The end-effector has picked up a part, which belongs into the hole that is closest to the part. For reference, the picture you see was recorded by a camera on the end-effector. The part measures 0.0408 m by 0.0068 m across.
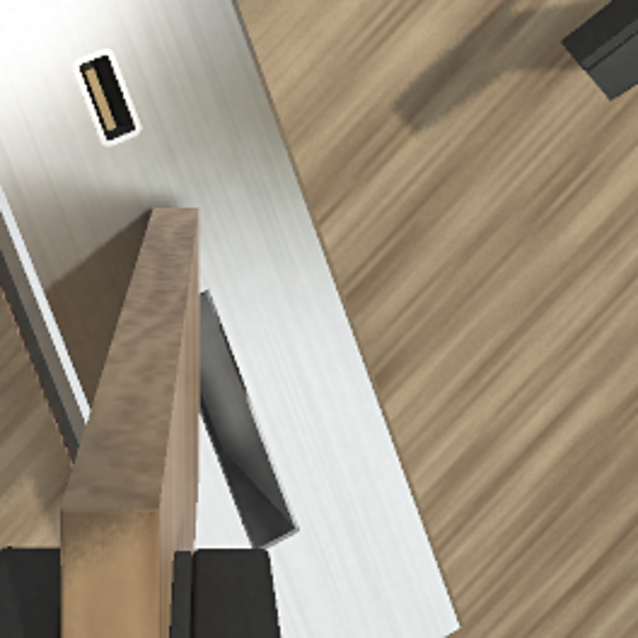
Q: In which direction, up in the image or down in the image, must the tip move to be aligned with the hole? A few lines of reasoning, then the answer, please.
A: Tip at (176, 340), hole at (231, 423)
Gap along the axis ≈ 2.5 mm
Pushed straight in, it lands at (172, 337)
Its miss has a component of 91.5 px up in the image
Scale that way ≈ 6.46 px/mm
Offset = 91.5 / 6.46 = 14.2 mm
=> Down
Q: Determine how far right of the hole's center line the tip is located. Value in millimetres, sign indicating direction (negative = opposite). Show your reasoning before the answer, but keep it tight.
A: Tip at (176, 340), hole at (231, 423)
Gap along the axis ≈ 2.5 mm
Pushed straight in, it lands at (172, 337)
Its miss has a component of 59.5 px left
Scale that way ≈ 6.25 px/mm
Offset = 59.5 / 6.25 = 9.5 mm
=> -9.5
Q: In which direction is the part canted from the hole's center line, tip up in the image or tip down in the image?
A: Up
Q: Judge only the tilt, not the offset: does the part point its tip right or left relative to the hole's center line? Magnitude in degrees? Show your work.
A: Tip at (176, 340)
50 mm back along its center line: (155, 486)
If it were straight, that would be at (294, 448)
The difference has a component of 132.6 px left
At about 8.69 px/mm, that's 132.6 / 8.69 = 15.3 mm
Its rear end leans asin(15.3 / 50) = 18° that way, so its tip points right
=> Right, 18°
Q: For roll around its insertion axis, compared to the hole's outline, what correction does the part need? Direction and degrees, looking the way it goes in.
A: Counterclockwise 20°
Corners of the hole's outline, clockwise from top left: (164, 313), (207, 293), (296, 530), (256, 551)
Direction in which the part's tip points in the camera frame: [0.02, -0.09, 1.00]
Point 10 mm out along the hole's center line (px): (252, 444)
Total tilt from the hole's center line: 18°
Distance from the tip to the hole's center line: 17.1 mm
